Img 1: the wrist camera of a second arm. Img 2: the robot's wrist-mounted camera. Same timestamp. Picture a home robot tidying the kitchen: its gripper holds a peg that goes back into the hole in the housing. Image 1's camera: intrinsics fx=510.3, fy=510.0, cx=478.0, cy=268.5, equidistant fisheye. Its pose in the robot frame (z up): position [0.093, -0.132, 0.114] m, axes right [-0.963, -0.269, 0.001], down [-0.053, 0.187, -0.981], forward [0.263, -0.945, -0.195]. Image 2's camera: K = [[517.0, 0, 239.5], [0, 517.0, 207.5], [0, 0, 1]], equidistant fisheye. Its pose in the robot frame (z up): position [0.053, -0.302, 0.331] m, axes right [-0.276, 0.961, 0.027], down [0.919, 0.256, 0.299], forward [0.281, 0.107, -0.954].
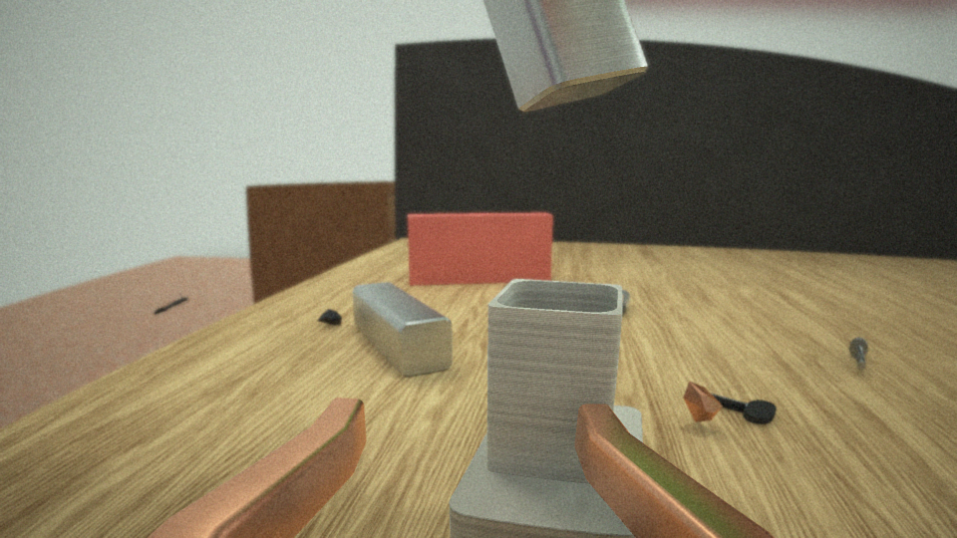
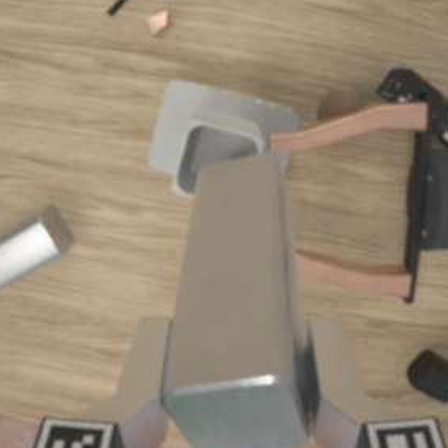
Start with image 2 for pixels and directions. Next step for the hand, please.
Swing the peg's tail end 3° right and 17° up in the image, pivoting on its tip. Twist it 31° clockwise, as seen from its tail end. Shift the peg 12.3 mm left and 3.2 mm down in the image. Then slide it straight in.
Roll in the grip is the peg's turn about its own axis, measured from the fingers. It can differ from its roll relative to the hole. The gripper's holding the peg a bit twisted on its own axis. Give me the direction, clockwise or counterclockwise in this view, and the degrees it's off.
Counterclockwise, 15°
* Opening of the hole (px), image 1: (560, 294)
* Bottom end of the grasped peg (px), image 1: (582, 92)
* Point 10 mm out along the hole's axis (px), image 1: (562, 264)
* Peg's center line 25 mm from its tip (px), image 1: (556, 13)
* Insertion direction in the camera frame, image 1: [0.00, 0.98, 0.19]
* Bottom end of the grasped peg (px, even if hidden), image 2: (245, 192)
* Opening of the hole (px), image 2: (216, 165)
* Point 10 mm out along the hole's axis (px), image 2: (216, 170)
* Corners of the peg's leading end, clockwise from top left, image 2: (198, 168), (274, 151), (290, 215), (219, 229)
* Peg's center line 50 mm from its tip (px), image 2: (243, 278)
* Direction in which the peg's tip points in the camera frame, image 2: [0.03, -0.56, 0.83]
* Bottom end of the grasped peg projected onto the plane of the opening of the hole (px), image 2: (241, 159)
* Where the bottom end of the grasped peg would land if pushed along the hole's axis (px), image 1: (578, 304)
